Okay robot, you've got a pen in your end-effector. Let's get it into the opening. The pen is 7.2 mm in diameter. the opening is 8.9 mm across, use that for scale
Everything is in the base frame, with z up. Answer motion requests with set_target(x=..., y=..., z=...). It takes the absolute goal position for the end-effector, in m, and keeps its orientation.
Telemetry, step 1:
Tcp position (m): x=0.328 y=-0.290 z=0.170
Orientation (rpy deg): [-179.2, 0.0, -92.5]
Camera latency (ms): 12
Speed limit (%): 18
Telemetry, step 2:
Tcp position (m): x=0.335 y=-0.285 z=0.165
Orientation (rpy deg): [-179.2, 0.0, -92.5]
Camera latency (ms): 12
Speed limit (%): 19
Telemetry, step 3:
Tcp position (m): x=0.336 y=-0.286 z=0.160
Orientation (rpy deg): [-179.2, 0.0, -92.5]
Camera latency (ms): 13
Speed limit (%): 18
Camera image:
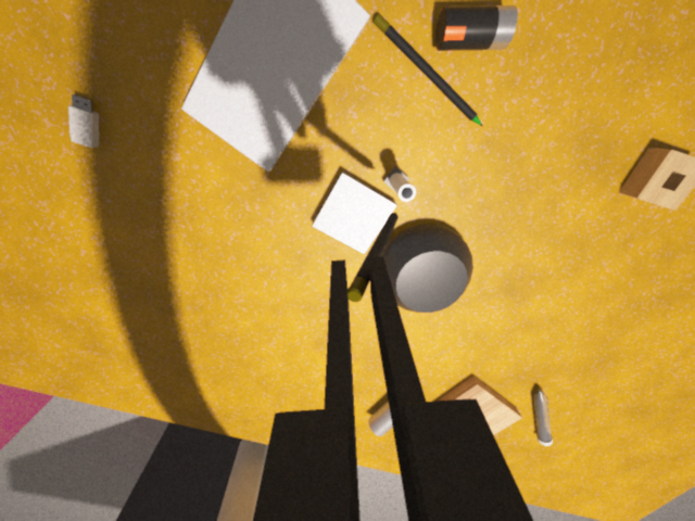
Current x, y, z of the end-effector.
x=0.336 y=-0.286 z=0.160
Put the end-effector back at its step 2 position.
set_target(x=0.335, y=-0.285, z=0.165)
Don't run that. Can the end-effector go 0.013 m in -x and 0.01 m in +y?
set_target(x=0.323, y=-0.276, z=0.160)
